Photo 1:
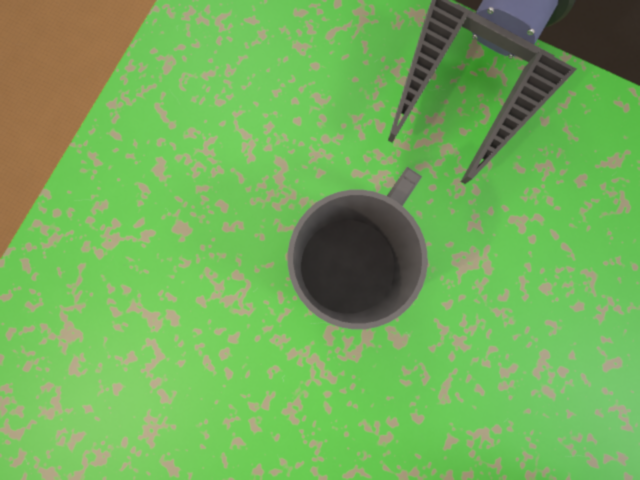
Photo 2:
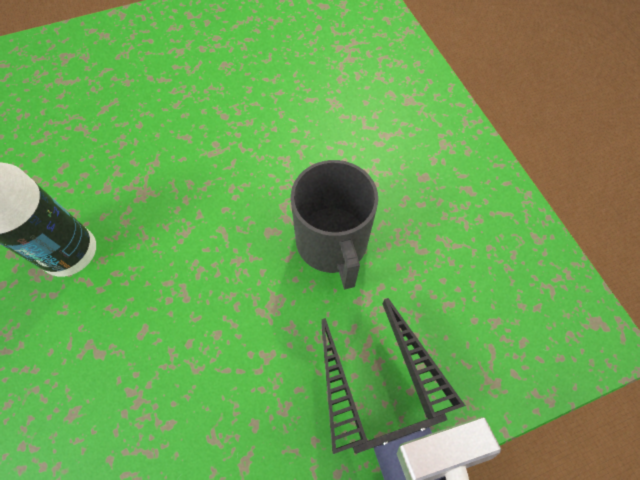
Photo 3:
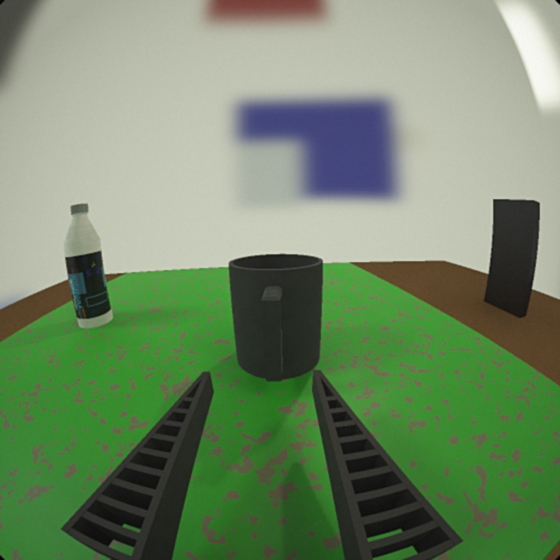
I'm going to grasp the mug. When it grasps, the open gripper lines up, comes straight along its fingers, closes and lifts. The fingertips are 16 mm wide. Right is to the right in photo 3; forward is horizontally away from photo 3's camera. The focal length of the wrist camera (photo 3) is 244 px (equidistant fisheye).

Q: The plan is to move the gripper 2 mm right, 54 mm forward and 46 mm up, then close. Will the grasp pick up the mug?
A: Yes.
